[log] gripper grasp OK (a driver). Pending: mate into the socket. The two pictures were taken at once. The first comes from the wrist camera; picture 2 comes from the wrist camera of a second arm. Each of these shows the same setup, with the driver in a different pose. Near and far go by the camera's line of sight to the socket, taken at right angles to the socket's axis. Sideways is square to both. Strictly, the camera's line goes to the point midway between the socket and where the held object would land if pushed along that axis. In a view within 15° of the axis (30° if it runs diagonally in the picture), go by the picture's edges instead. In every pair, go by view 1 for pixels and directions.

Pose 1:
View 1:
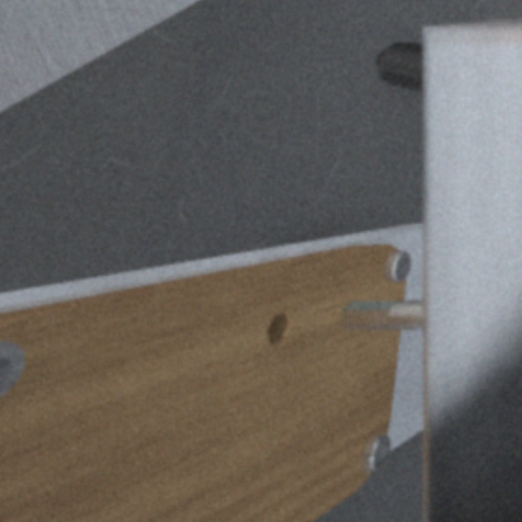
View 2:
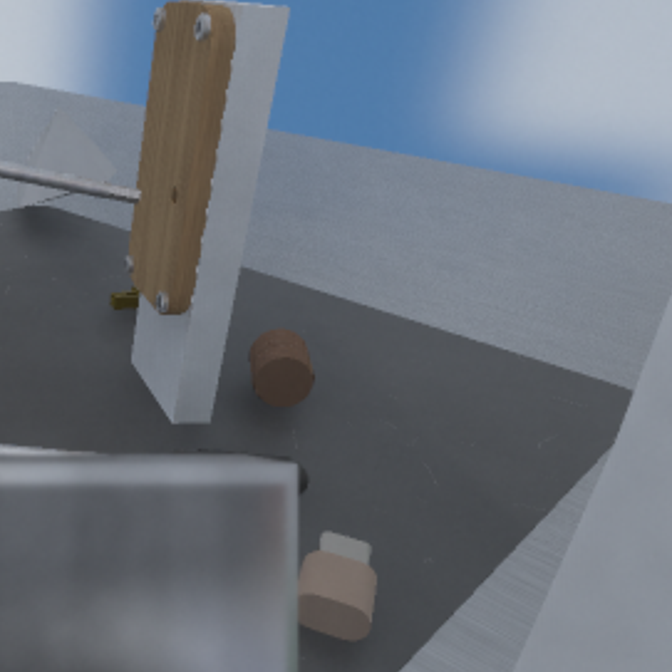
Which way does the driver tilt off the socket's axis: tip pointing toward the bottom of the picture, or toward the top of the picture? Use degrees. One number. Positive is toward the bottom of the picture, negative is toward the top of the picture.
-1.8
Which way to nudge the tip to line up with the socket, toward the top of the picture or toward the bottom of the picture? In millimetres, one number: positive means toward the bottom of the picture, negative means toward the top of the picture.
1
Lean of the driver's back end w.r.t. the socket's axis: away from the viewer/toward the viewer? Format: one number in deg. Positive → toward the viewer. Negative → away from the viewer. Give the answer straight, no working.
10.0
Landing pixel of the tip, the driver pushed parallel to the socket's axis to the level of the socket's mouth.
(281, 318)
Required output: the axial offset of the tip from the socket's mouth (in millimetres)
12 mm

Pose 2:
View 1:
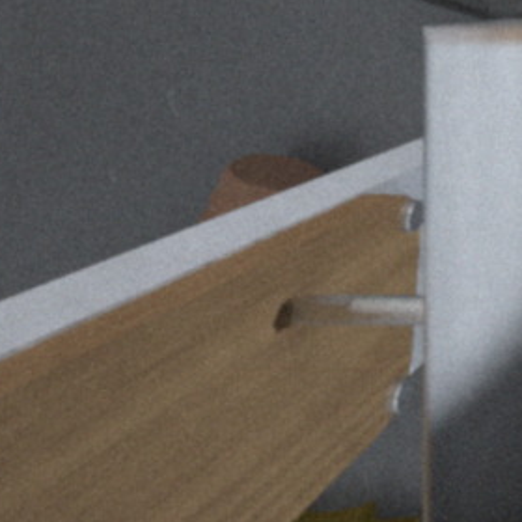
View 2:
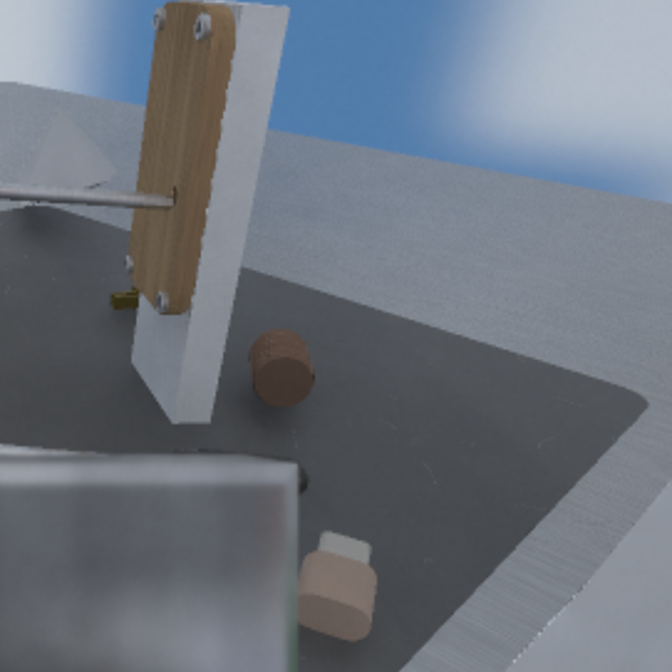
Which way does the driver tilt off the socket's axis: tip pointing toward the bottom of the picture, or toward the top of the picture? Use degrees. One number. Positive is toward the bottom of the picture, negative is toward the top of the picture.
1.7
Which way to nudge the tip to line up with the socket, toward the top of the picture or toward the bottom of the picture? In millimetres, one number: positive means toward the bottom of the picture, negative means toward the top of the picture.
1
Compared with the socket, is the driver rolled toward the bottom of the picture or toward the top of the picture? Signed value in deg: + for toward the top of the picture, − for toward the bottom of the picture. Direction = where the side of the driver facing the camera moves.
-17.3
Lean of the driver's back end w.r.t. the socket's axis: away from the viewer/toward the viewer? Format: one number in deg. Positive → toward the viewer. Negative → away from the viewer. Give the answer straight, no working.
5.3
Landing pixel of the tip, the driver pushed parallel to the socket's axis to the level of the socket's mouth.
(296, 309)
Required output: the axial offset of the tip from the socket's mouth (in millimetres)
1 mm

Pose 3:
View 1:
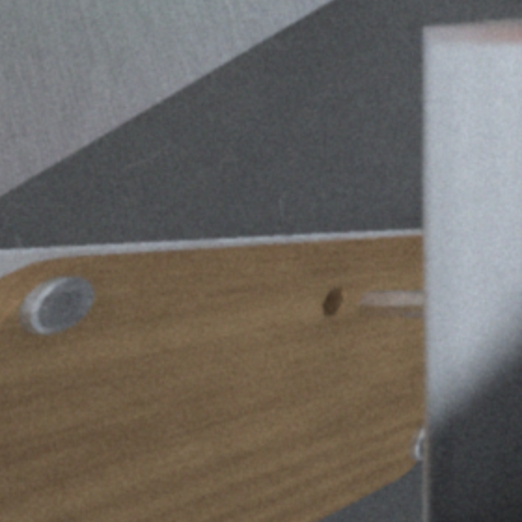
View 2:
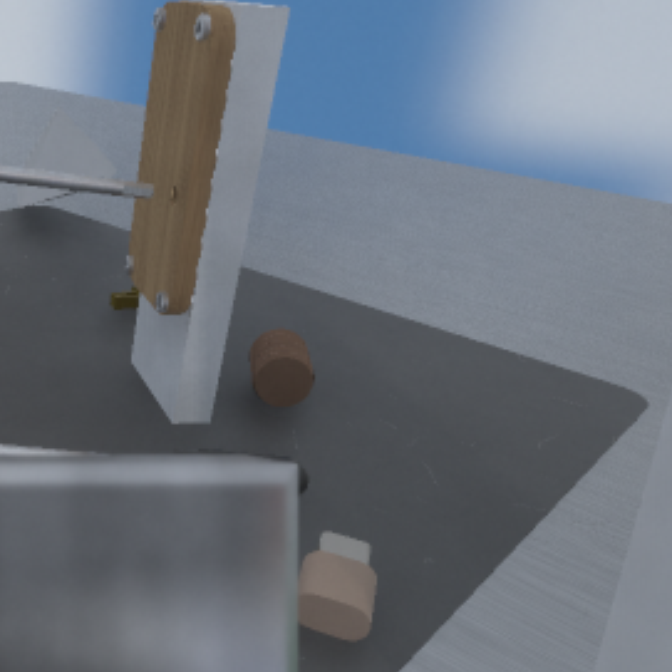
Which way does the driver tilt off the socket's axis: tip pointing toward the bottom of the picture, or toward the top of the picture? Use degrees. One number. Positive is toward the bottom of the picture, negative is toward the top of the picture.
-0.4
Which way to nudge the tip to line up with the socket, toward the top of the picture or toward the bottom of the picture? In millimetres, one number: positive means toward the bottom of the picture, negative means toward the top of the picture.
0
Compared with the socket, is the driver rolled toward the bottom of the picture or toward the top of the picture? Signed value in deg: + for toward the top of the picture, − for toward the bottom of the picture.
-0.1
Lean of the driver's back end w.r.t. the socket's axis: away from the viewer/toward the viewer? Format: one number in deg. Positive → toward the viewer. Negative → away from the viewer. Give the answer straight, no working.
5.8
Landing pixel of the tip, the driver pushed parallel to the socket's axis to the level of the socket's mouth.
(329, 303)
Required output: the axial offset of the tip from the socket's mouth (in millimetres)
7 mm

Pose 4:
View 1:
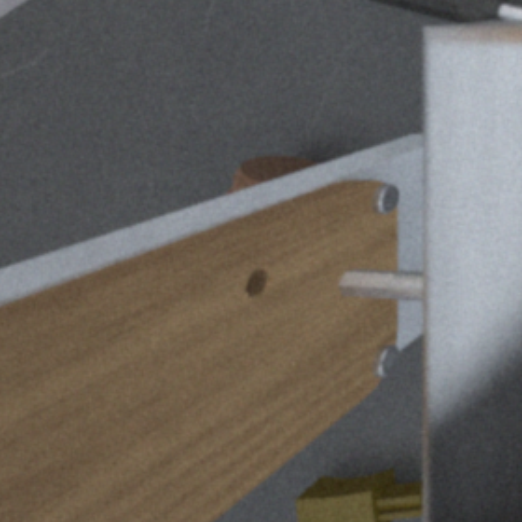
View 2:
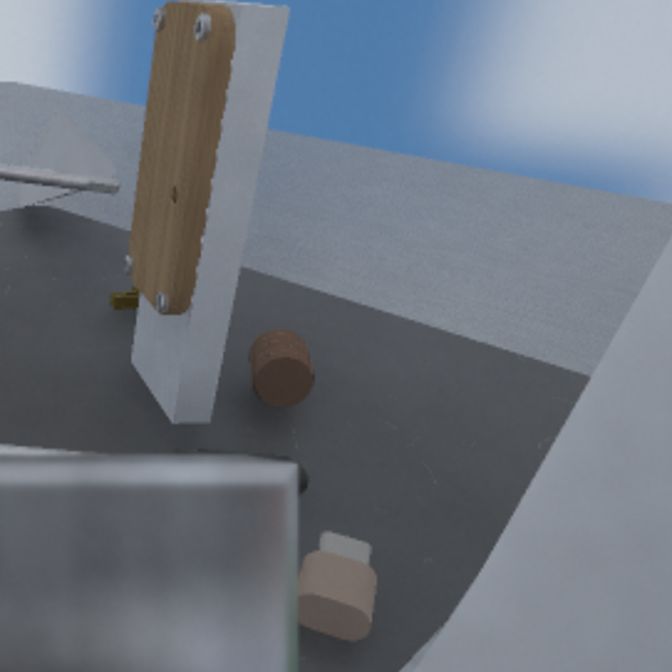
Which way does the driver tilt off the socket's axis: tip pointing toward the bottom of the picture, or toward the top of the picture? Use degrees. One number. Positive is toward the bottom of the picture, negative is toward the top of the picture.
-2.6
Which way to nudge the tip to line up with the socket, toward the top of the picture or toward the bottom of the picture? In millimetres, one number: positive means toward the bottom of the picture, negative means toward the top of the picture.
0
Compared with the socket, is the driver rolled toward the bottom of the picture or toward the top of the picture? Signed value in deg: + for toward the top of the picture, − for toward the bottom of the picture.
10.1
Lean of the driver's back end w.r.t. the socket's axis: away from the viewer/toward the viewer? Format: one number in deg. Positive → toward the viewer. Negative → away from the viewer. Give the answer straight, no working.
6.0
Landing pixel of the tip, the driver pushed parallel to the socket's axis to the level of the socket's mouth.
(246, 282)
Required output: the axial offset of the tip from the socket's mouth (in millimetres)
19 mm

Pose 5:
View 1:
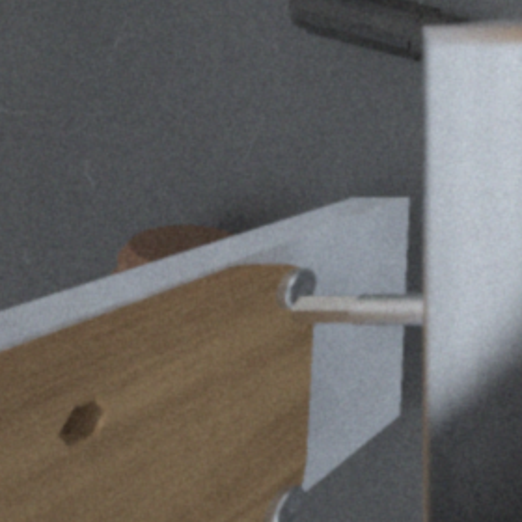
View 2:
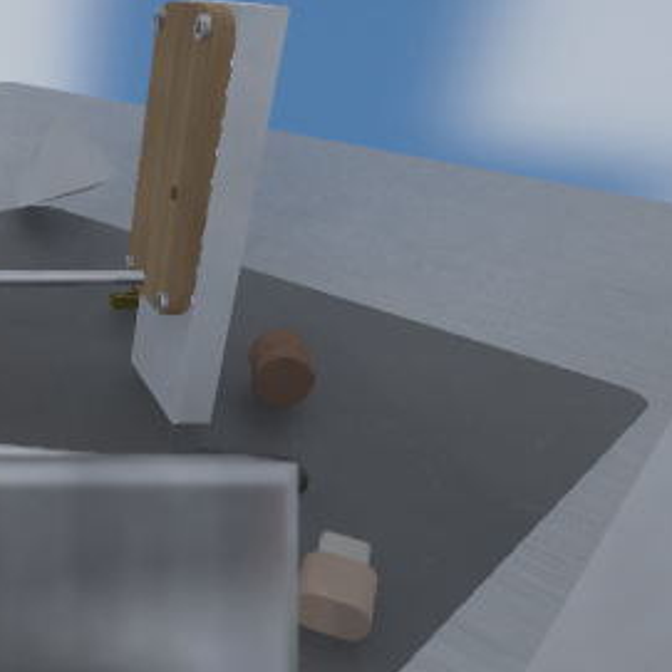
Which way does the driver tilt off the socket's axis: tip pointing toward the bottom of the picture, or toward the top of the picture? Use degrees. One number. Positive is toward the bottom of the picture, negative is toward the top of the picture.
0.0
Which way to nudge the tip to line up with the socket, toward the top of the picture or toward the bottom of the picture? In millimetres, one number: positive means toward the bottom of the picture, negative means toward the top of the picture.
15
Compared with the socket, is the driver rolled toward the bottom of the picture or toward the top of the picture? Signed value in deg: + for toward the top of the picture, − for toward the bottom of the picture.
16.9
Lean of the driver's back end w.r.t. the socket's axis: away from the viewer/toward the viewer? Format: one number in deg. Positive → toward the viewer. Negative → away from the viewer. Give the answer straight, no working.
0.0
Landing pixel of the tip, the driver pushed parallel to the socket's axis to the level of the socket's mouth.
(251, 309)
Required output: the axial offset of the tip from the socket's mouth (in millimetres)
8 mm

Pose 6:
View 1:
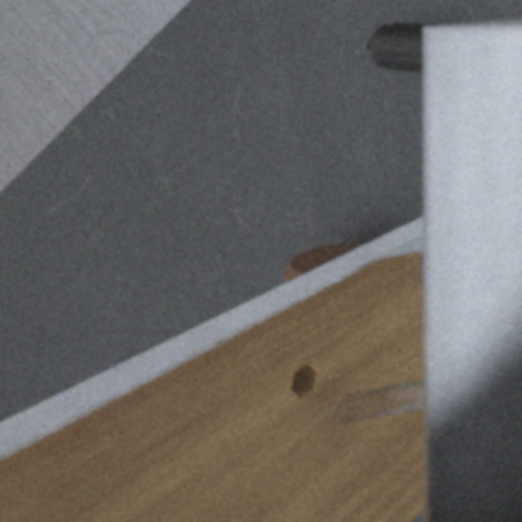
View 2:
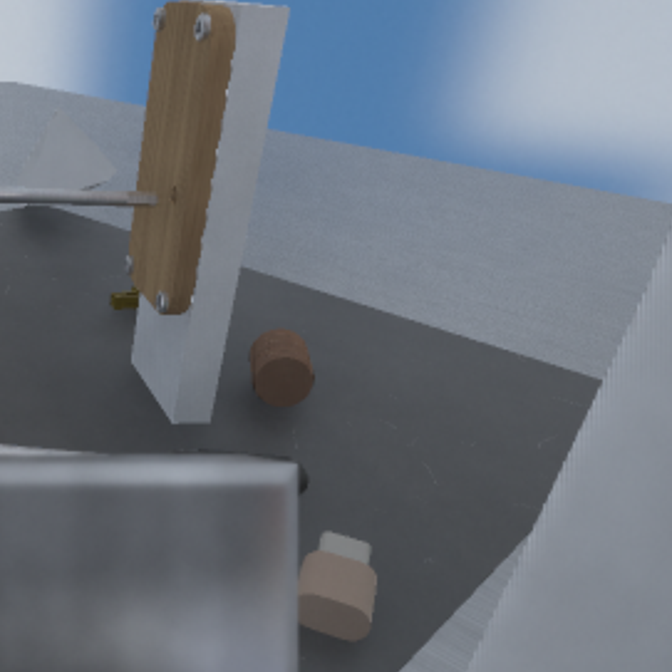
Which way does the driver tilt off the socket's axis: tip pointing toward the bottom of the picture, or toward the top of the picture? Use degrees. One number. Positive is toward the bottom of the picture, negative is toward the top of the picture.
1.4
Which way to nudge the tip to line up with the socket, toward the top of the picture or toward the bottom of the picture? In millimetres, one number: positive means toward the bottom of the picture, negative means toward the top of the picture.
-6
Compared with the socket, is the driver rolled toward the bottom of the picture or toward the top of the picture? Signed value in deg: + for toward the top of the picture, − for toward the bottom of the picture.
-10.1
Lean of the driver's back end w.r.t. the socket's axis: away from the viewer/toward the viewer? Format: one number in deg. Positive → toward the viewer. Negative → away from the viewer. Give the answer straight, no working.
2.3
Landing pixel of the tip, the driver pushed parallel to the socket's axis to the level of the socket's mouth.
(328, 411)
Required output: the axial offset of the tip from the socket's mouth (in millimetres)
3 mm
